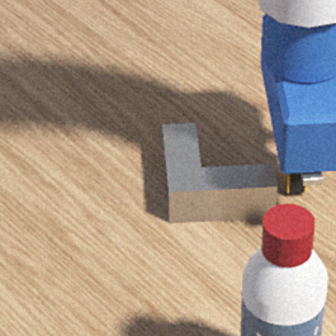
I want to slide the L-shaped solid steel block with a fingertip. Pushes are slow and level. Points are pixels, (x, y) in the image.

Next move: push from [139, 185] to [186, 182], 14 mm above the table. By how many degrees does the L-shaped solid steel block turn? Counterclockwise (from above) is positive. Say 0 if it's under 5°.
0
